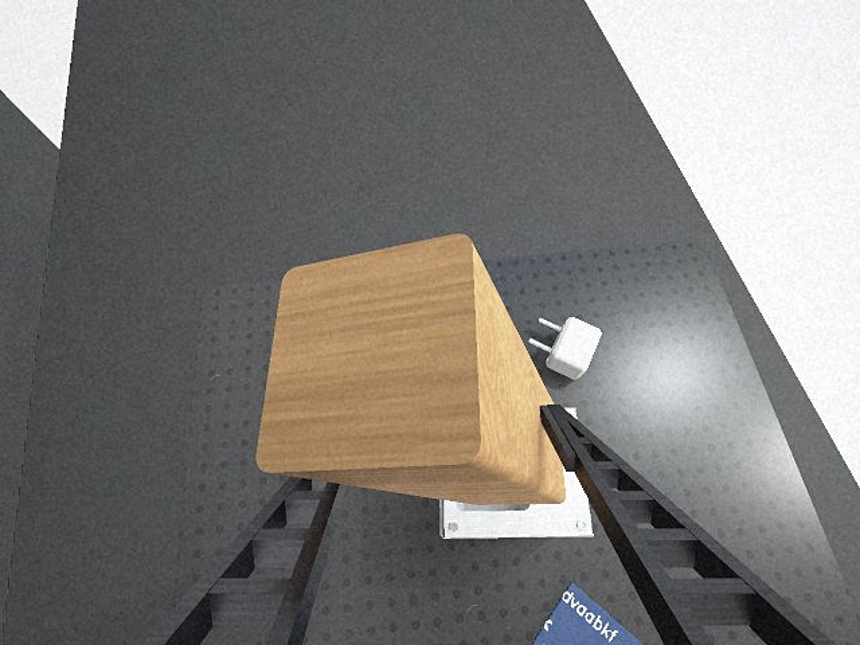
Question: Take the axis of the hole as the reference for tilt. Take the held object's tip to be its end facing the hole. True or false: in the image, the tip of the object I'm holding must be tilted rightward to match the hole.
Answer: False
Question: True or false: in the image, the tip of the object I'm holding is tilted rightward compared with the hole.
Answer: True
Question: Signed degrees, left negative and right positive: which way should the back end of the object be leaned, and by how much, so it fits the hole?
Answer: +20°
